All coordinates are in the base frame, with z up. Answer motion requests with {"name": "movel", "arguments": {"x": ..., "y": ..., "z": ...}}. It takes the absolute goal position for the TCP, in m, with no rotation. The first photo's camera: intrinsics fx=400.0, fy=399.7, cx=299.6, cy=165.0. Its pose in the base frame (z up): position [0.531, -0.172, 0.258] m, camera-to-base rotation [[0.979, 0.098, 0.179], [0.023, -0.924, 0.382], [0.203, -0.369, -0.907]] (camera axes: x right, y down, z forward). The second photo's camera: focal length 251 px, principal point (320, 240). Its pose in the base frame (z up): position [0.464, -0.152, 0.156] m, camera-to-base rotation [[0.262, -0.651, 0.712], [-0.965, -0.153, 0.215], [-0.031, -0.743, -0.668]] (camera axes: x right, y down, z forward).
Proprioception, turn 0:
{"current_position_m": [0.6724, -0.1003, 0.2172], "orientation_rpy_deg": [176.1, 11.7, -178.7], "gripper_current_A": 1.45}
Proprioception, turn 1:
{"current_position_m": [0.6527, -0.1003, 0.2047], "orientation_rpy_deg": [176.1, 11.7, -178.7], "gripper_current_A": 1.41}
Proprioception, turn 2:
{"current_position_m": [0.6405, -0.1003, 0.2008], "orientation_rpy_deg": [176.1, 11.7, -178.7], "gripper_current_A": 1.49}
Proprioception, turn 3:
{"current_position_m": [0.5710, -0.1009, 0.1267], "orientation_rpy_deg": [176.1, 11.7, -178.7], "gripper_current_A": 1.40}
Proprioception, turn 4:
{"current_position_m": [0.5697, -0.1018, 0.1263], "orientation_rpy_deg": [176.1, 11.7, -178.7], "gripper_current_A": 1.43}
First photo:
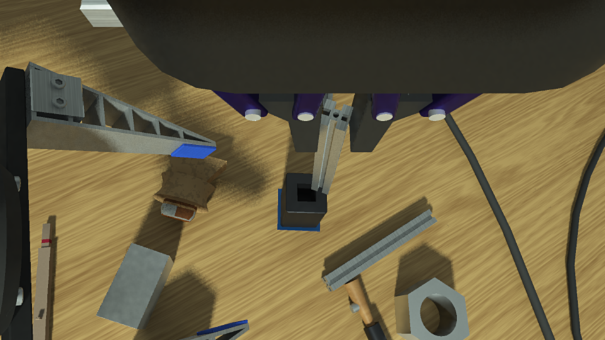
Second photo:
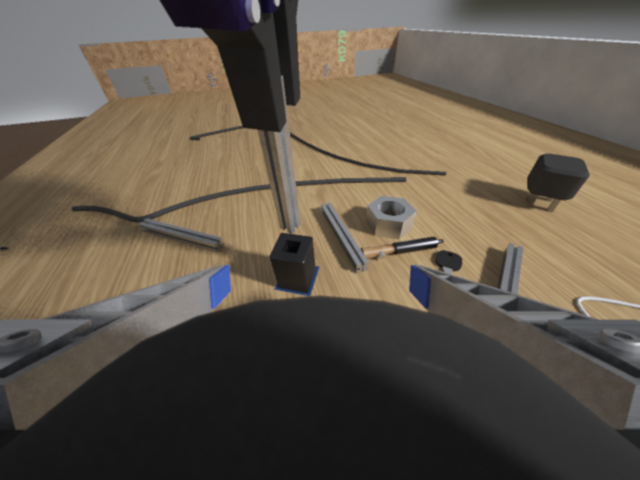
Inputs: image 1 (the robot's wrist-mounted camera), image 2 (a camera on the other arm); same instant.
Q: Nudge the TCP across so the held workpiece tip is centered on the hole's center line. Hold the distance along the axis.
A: {"name": "movel", "arguments": {"x": 0.5624, "y": -0.1036, "z": 0.1257}}
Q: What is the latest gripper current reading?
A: 1.43 A
